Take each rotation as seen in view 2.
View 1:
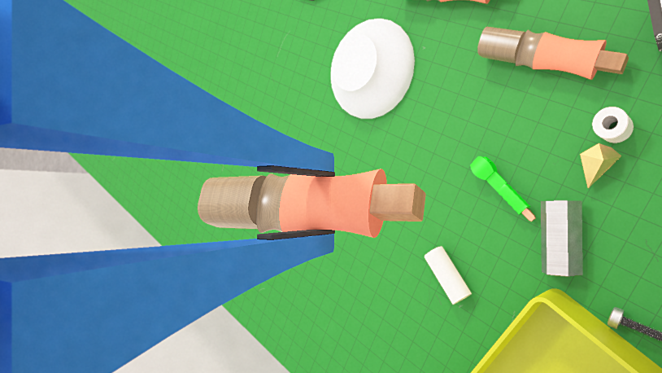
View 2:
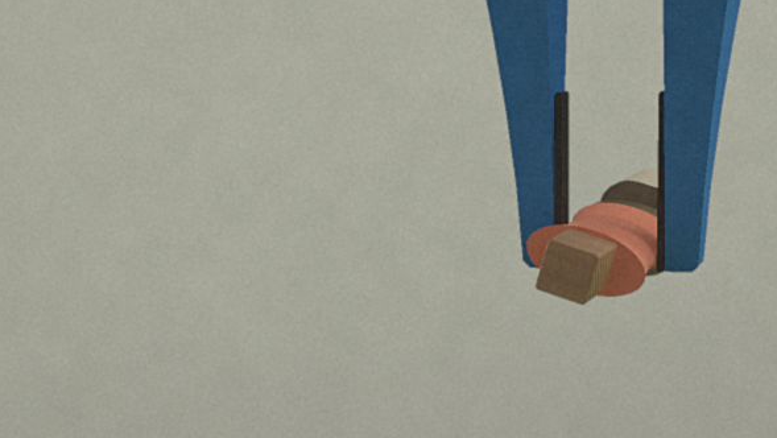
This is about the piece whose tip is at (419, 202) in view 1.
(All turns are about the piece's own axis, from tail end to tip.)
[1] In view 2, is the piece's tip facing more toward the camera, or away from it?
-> Toward
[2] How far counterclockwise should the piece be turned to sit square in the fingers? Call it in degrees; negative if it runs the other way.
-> 17
